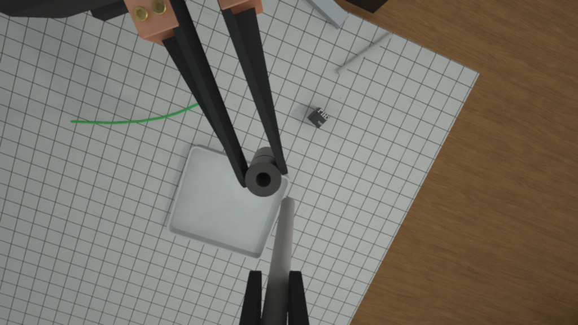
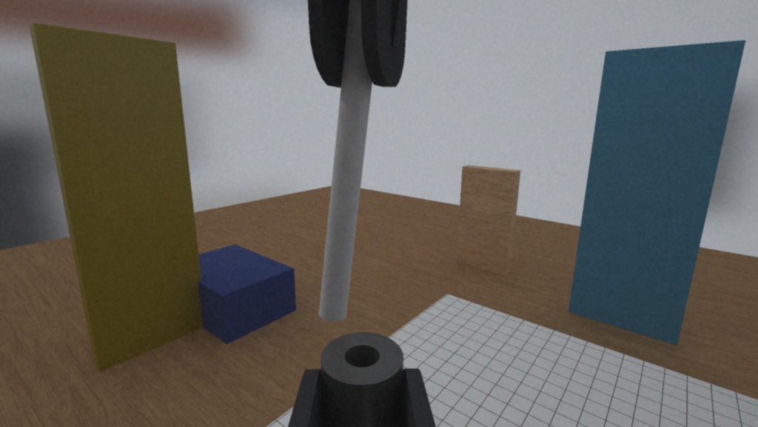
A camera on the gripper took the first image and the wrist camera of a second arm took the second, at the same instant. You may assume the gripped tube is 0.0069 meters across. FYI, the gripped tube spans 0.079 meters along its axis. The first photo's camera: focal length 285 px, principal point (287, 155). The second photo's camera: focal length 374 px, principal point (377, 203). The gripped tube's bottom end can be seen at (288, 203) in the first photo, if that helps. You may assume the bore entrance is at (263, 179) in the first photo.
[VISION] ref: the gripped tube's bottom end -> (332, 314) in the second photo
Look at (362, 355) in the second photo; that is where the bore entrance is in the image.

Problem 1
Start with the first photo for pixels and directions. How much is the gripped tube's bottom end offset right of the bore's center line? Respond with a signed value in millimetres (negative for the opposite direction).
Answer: 13

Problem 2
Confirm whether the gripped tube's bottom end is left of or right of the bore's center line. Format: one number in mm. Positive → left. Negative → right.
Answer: -13

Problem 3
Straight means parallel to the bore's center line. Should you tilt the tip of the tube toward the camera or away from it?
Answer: away

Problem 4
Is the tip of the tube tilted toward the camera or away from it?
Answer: toward

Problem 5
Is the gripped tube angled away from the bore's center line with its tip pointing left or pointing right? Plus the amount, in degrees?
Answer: 5° right

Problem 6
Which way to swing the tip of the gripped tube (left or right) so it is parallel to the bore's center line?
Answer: left

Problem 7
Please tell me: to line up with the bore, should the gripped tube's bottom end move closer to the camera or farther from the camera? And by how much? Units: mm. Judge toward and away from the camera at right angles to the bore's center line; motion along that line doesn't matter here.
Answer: 11 mm closer

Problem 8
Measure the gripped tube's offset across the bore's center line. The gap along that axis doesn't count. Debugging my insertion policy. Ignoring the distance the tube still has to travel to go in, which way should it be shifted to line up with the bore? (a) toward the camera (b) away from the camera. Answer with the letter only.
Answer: a
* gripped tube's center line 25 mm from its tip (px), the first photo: (284, 230)
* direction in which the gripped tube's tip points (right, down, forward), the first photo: [0.06, -0.29, 0.95]
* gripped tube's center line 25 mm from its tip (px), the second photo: (342, 218)
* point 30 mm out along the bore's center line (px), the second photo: (362, 221)
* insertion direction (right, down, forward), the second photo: [-0.01, 0.97, 0.24]
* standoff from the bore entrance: 1 mm
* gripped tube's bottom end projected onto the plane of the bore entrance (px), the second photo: (332, 318)
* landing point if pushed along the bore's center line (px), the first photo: (288, 202)

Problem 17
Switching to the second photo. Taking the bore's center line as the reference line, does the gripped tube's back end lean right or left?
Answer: right
